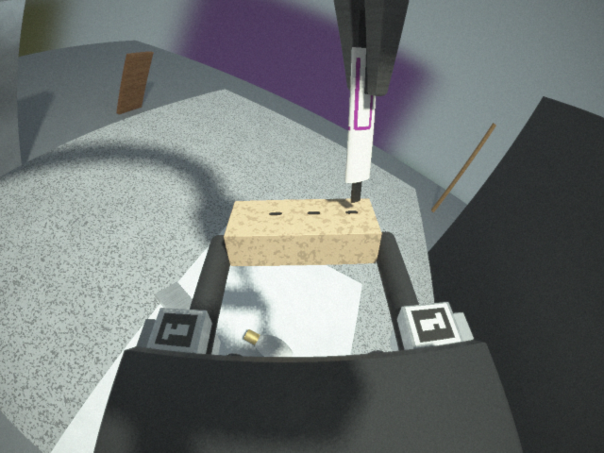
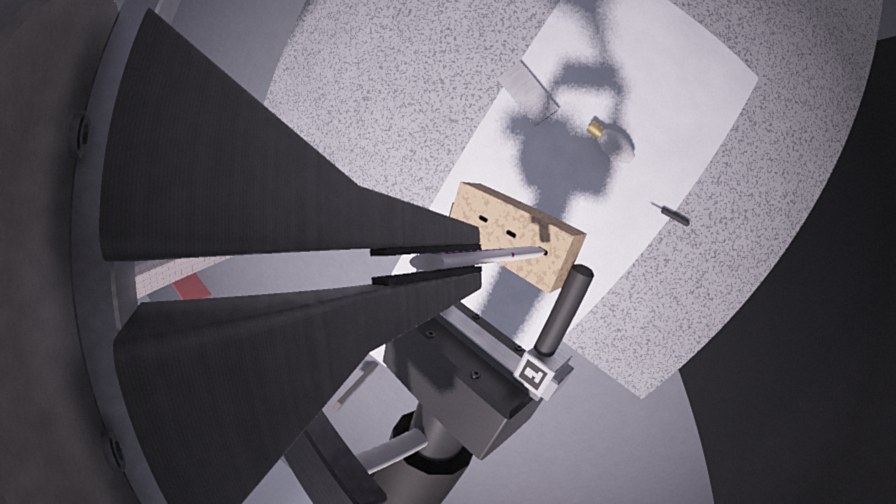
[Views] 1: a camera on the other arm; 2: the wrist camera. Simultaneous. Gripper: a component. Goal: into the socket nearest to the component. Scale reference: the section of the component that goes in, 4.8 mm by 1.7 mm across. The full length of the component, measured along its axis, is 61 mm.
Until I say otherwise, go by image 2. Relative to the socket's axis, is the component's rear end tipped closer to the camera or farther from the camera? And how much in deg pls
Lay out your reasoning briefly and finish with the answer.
Tip at (540, 251)
50 mm back along its center line: (456, 259)
If it were straight, that would be at (450, 270)
The difference has a component of 8.1 px closer to the camera
At about 2.82 px/mm, that's 8.1 / 2.82 = 2.9 mm
Its rear end leans asin(2.9 / 50) = 3° that way, so its tip points farther from the camera
Final answer: 3° closer
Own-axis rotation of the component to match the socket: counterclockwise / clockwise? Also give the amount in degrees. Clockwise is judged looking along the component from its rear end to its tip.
28° clockwise
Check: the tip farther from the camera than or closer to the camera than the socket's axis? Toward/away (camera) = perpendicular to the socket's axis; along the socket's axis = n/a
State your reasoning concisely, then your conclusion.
Image 2: tip at (540, 251), socket at (542, 250)
Image 1: tip at (355, 201), socket at (351, 212)
Let g be the gap along the axis, d the offset away from image 2's camera, and s the offset downward in image 2
s ≈ -0.1 mm
In image 2 it looks 0.7 mm out along the axis: 0.47 g + 0.88 d = 0.7
In image 1 it looks 4.7 mm out along the axis: 0.83 g - 0.42 d - 0.36 s = 4.7
Solving: g = 4.7 mm, d = -1.7 mm
Final answer: closer
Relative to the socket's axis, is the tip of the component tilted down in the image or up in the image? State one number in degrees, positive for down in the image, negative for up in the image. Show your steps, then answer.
Tip at (540, 251)
50 mm back along its center line: (456, 259)
If it were straight, that would be at (450, 270)
The difference has a component of 9.6 px up in the image
At about 3.91 px/mm, that's 9.6 / 3.91 = 2.5 mm
Its rear end leans asin(2.5 / 50) = 3° that way, so its tip points down in the image
Final answer: 3
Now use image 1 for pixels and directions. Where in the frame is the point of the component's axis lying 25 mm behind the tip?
(360, 143)
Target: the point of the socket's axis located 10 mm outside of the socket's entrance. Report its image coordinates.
(353, 191)
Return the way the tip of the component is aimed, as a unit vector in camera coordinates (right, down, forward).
[0.00, 0.84, 0.54]
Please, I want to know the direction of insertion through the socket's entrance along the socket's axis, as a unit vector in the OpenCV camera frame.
[0.02, 0.80, 0.60]
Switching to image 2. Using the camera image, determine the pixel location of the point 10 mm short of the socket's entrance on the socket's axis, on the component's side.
(530, 253)
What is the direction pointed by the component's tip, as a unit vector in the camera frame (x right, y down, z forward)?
[0.66, -0.04, 0.75]
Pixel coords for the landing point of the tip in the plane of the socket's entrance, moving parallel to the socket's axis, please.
(545, 249)
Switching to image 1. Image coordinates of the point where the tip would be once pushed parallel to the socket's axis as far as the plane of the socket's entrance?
(354, 210)
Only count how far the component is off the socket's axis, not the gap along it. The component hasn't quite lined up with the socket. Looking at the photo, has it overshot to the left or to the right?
It has overshot to the right.
